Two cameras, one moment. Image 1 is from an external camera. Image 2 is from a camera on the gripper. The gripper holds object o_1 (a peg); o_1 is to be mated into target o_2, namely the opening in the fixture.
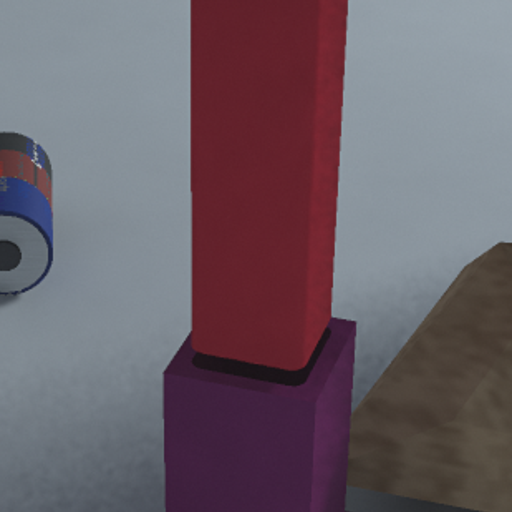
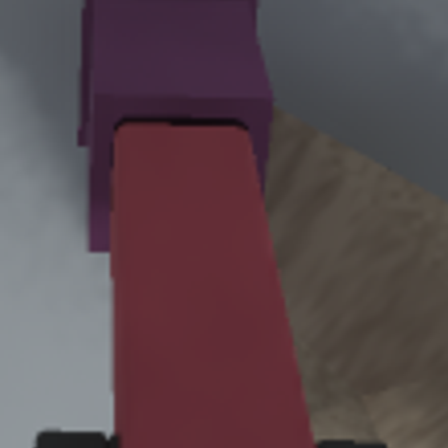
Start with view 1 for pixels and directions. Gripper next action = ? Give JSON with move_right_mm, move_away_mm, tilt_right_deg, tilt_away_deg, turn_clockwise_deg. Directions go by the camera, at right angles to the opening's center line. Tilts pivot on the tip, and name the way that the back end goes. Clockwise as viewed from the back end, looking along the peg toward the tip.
{"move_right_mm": 0.1, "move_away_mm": 0.0, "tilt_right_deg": 0, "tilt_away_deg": 0, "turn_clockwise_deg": 0}
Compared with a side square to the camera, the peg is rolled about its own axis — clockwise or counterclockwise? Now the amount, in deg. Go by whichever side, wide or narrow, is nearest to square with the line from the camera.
clockwise, 17°
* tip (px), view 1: (262, 333)
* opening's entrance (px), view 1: (262, 346)
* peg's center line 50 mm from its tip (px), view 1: (268, 89)
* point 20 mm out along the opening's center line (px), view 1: (264, 255)
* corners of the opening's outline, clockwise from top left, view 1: (226, 307), (334, 327), (302, 388), (187, 366)
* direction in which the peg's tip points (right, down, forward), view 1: [-0.03, 0.84, 0.54]
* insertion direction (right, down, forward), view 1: [-0.03, 0.84, 0.54]
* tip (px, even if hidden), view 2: (178, 185)
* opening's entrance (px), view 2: (177, 178)
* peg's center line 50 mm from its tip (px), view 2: (195, 341)
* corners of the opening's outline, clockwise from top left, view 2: (114, 115), (250, 118), (238, 238), (108, 234)
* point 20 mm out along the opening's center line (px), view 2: (183, 232)
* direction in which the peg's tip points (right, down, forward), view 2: [0.05, -0.50, 0.86]
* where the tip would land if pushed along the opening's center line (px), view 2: (177, 177)
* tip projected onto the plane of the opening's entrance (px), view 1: (262, 346)
